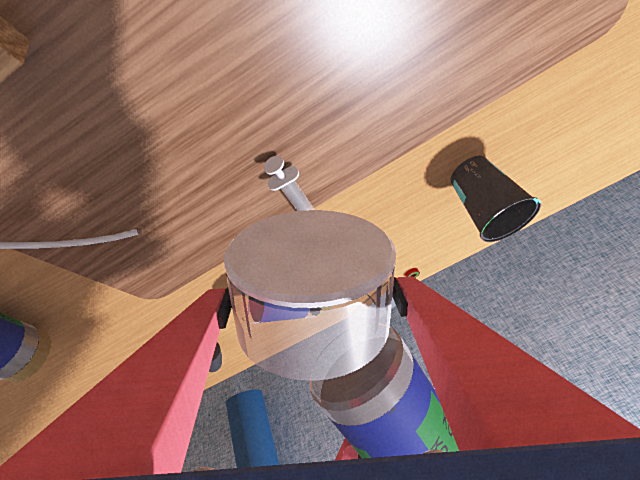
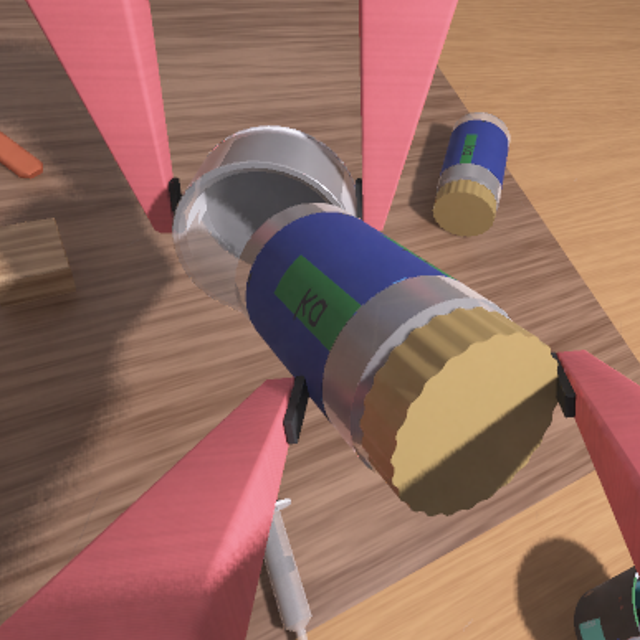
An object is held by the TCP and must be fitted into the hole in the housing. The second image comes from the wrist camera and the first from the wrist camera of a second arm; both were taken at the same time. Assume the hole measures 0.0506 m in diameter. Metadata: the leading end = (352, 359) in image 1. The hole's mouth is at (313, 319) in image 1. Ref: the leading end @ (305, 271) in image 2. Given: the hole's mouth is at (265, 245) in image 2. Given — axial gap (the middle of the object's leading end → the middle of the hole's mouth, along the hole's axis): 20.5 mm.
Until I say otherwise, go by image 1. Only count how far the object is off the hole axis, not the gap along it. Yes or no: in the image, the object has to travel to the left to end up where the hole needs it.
Yes
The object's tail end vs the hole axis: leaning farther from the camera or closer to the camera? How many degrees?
5 deg closer
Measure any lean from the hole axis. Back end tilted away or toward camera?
toward
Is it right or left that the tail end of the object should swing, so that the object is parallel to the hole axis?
Left
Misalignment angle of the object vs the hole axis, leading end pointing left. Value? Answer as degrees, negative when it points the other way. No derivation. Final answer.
30
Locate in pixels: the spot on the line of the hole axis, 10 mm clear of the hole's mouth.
(313, 338)
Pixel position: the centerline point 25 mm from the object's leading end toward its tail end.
(380, 397)
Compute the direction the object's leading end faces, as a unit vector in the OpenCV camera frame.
[-0.52, -0.78, -0.35]
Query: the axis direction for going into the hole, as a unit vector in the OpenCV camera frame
[-0.02, -0.87, -0.50]
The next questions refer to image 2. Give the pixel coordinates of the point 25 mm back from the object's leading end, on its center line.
(343, 304)
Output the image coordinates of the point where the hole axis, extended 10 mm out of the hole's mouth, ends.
(260, 261)
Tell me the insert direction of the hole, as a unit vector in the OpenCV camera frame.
[-0.07, -0.55, 0.83]
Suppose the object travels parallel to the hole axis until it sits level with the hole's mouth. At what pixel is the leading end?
(312, 238)
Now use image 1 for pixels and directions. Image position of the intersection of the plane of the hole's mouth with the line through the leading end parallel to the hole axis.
(353, 322)
